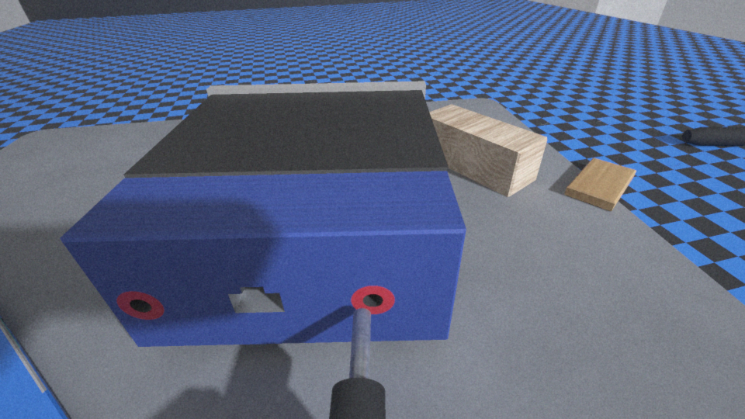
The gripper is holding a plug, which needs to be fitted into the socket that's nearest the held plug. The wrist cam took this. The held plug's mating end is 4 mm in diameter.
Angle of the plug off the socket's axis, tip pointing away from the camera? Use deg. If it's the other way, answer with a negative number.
-1

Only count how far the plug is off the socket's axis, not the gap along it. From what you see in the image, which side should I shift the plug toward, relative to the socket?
The right

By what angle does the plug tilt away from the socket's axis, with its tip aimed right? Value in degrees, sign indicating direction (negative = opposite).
+1

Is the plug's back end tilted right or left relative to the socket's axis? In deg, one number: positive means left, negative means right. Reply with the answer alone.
+1
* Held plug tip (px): [362, 311]
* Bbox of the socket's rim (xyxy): [362, 293, 383, 307]
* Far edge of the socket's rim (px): [372, 307]
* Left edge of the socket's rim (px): [362, 300]
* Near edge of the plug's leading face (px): [362, 307]
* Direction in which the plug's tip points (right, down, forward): [0.00, -0.60, 0.80]
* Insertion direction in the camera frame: [-0.02, -0.59, 0.81]
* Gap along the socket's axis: 3 mm
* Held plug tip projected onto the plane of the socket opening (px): [362, 301]
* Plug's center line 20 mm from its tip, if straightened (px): [359, 401]
